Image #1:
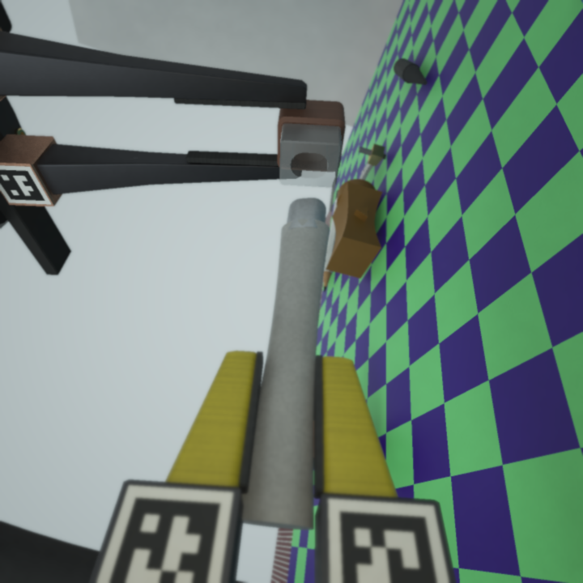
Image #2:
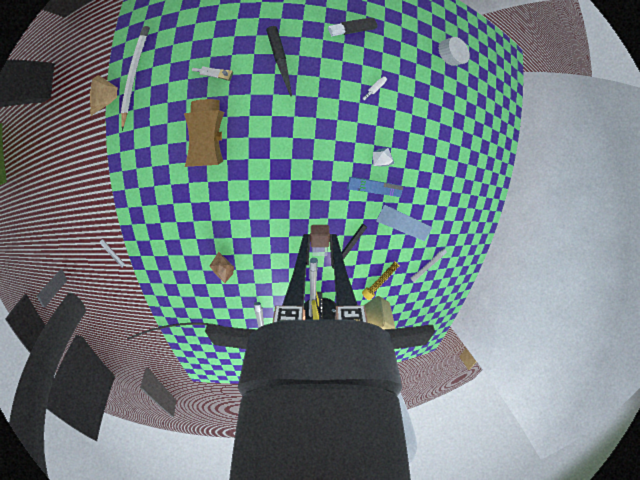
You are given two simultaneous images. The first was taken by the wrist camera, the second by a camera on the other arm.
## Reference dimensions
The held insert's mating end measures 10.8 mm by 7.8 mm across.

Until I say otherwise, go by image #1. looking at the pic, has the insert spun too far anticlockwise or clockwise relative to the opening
anticlockwise

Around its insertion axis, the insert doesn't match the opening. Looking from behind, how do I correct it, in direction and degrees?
Clockwise by 11.5°

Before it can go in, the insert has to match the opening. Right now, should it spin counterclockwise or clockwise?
clockwise

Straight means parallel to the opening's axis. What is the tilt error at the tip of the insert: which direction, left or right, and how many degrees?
Right, 3.0°

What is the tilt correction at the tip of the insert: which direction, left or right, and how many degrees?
Left, 3.0°

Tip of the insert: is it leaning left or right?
Right.

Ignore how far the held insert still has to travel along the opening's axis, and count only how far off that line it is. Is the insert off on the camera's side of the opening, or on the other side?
the other side

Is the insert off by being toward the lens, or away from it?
Away from the lens, 6.3 mm.

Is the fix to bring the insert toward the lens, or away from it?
Toward the lens, 6.3 mm.

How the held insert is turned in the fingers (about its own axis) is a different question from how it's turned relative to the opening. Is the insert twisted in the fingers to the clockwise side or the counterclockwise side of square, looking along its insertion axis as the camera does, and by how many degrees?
the counterclockwise side, 11.6 degrees

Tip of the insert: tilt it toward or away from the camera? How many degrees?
Away, 1.9°
